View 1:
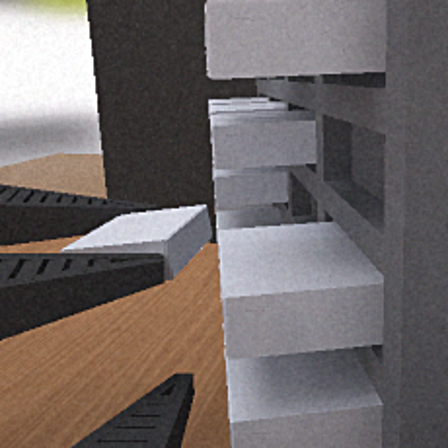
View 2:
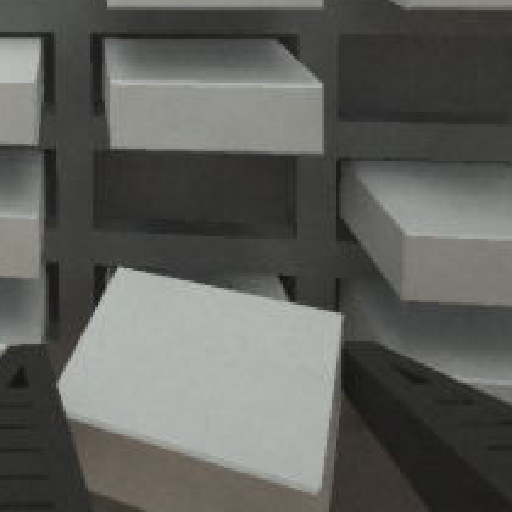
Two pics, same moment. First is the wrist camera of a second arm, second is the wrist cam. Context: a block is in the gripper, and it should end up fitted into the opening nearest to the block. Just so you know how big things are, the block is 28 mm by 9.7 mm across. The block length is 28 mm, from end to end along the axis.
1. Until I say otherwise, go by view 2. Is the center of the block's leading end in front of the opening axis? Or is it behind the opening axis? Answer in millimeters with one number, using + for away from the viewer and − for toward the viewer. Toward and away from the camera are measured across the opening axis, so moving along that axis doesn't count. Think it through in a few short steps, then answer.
View 2: leading end at (225, 319), opening at (192, 194)
View 1: leading end at (192, 238), opening at (302, 209)
Let g be the gap along the axis, d the offset away from view 2's camera, and s the offset to the right in view 2
s ≈ -1.3 mm
In view 2 it looks 16.0 mm out along the axis: 0.39 g + 0.92 d + 0.01 s = 16.0
In view 1 it looks 28.7 mm out along the axis: 0.98 g - 0.19 s = 28.7
Solving: g = 29.0 mm, d = 5.1 mm
So: 5.1
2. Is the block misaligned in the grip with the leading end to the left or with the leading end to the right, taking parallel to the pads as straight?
Right
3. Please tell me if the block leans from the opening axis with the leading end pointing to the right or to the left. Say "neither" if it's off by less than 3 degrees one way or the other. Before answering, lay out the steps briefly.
Leading end at (225, 319)
20 mm back along its center line: (191, 428)
If it were straight, that would be at (257, 417)
The difference has a component of 66.8 px to the left
At about 9.17 px/mm, that's 66.8 / 9.17 = 7.3 mm
Its tail end leans asin(7.3 / 20) = 21° that way, so its leading end points to the right
So: Right
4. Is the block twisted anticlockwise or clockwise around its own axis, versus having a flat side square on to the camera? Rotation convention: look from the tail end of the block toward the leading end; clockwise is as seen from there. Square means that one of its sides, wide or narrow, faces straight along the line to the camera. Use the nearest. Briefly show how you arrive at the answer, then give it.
Across its leading end, its midline runs from (124, 296) to (339, 345)
Square to the camera, that would run from (126, 274) to (335, 369)
So it's rolled about 15° anticlockwise
So: Anticlockwise
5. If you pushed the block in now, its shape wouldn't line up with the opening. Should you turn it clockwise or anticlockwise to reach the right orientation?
Turn it clockwise.
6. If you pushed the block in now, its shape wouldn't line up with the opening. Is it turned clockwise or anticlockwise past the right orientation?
It's turned anticlockwise past it.
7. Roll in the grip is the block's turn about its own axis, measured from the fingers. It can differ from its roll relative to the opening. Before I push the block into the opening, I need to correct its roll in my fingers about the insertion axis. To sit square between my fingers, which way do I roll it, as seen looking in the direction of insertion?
Clockwise
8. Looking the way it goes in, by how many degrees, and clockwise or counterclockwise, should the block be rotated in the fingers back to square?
It should be rotated 5° clockwise back to square.
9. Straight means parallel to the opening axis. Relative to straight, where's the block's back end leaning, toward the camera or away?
It's leaning away from the camera.
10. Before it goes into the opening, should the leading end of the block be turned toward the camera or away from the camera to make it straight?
away
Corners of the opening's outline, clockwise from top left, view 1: (290, 170), (317, 201), (318, 260), (291, 216)
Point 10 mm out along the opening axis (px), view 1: (264, 212)
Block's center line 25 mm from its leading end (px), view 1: (107, 246)
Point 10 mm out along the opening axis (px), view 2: (201, 220)
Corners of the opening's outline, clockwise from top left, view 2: (92, 149), (297, 156), (296, 240), (93, 230)
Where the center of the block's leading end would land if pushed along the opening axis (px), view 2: (194, 225)
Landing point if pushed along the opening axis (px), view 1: (303, 229)
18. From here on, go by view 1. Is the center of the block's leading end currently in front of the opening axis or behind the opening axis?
Behind
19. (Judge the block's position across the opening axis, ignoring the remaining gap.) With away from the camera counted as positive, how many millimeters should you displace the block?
-1.4 mm
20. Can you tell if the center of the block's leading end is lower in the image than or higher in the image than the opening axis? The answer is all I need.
Lower
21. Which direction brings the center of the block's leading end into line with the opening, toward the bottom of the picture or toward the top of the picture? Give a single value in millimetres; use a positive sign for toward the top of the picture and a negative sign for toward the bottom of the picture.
5.1
